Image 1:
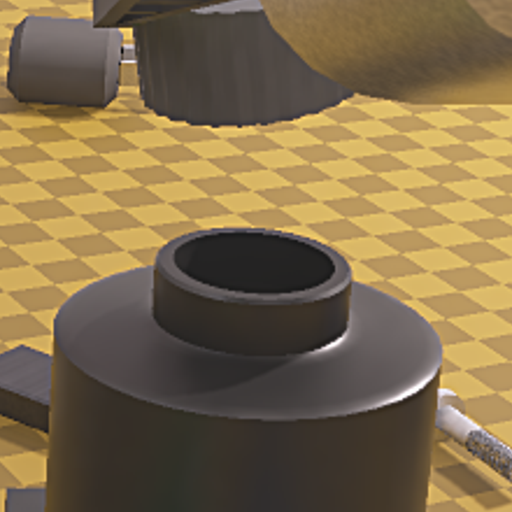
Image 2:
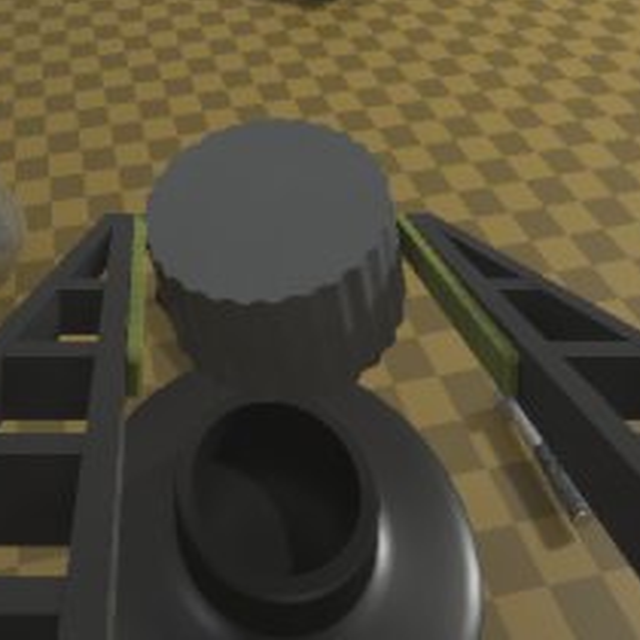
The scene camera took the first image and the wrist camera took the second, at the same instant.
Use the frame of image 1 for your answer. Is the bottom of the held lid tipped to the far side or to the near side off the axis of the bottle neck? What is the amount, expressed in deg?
Far side, 3.3 degrees

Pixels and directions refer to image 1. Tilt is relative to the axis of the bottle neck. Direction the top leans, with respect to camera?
Toward the camera.

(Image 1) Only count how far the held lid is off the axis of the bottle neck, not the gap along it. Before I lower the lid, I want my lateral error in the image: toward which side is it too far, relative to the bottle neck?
The left.

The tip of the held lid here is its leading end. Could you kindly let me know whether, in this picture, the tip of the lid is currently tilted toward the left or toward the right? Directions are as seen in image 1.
The tip is tilted toward the right.

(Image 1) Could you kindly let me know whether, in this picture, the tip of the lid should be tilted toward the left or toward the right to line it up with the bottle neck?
The tip should be tilted toward the left.

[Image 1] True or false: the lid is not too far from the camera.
False

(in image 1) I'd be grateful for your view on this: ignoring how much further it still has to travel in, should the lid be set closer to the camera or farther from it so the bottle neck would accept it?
closer

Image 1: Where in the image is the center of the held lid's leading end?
[254, 83]

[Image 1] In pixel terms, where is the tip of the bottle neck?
[254, 262]

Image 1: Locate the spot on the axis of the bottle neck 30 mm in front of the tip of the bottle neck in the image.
[268, 78]

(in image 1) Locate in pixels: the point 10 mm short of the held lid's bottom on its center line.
[248, 23]

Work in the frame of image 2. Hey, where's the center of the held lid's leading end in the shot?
[284, 290]

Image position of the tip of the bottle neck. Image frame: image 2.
[274, 480]

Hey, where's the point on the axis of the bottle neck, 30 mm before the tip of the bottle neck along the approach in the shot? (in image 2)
[276, 339]

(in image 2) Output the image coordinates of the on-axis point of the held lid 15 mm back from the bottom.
[267, 216]

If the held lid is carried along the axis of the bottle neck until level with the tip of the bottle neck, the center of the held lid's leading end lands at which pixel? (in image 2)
[283, 402]

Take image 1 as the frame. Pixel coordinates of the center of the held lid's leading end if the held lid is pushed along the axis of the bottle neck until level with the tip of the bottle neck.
[243, 231]
